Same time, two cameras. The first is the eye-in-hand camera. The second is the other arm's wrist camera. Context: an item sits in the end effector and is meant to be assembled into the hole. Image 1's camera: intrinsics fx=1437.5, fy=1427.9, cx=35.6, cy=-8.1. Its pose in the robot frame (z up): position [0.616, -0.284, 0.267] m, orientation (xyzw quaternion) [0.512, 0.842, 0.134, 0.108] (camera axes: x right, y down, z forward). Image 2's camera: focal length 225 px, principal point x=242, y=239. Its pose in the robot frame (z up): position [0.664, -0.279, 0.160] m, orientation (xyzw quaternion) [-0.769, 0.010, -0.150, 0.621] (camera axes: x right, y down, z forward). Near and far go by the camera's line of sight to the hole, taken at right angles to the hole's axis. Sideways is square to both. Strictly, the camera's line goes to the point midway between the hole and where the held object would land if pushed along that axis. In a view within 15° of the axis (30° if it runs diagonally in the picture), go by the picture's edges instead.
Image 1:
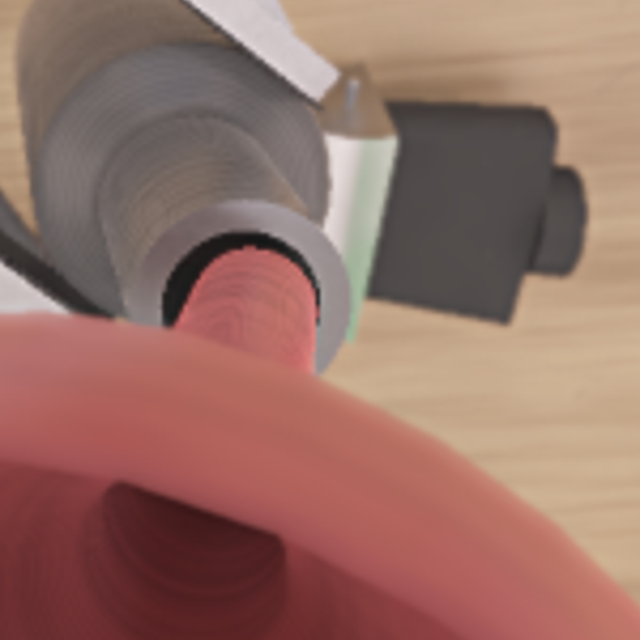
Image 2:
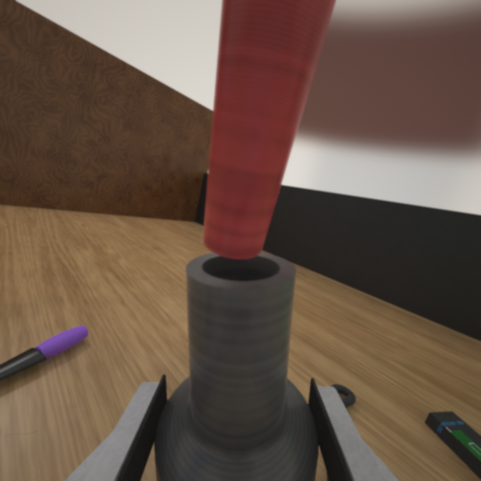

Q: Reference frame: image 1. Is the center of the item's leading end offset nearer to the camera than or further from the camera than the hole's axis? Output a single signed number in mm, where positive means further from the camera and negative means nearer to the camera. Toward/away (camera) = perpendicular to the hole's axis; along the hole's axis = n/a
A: -1.6
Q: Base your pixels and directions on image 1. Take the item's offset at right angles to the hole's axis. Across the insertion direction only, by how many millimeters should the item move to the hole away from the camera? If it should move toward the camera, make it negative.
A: +1.6 mm
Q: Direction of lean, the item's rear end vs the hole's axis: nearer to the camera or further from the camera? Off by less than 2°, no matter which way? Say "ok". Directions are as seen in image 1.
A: Nearer
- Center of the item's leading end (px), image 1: x=254, y=307
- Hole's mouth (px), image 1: x=241, y=307
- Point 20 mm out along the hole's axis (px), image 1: x=286, y=400
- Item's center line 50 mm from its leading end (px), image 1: x=172, y=600
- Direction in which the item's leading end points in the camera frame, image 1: [0.24, -0.13, 0.96]
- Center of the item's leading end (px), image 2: x=232, y=242
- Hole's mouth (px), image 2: x=241, y=265
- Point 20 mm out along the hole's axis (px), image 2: x=243, y=159
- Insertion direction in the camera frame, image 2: [-0.02, 0.97, 0.23]
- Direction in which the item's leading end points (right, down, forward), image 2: [-0.18, 0.87, 0.45]
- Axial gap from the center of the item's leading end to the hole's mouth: 4.9 mm
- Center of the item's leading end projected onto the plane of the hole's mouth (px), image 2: x=232, y=266
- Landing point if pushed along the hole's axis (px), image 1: x=244, y=288
